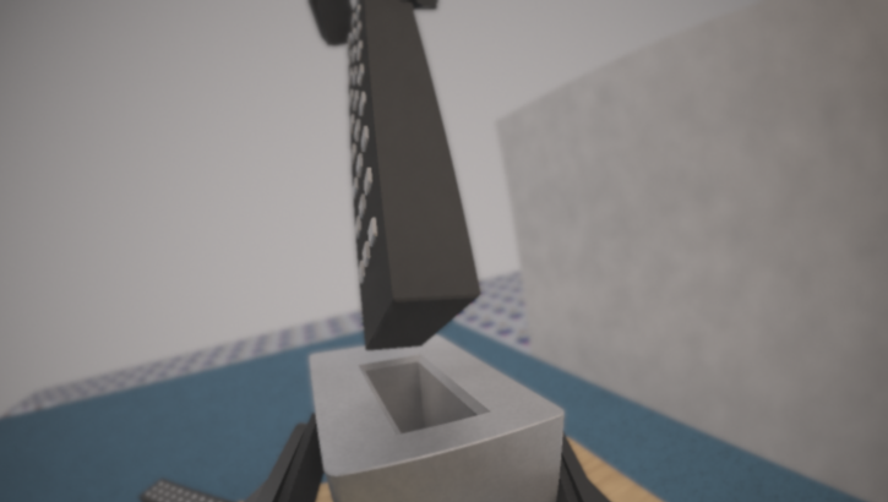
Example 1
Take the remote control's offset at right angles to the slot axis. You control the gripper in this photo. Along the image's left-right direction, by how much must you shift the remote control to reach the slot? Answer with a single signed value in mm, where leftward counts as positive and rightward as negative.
+1.1 mm

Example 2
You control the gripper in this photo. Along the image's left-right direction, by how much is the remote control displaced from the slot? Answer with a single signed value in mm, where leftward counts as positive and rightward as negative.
-1.1 mm

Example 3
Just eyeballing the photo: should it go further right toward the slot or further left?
It should go further left.

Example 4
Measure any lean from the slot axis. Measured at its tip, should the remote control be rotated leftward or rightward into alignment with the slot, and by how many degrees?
Leftward, 2°

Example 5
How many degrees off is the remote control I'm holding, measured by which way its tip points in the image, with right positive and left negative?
2°

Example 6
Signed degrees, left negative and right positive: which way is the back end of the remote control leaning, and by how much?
-2°

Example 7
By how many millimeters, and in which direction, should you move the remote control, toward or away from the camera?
6.7 mm away from the camera

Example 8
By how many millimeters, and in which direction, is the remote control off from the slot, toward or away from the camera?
6.7 mm toward the camera

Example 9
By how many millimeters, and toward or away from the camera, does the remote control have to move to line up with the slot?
6.7 mm away from the camera.

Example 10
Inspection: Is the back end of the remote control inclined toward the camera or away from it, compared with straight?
The back end is inclined 27° away from the camera.
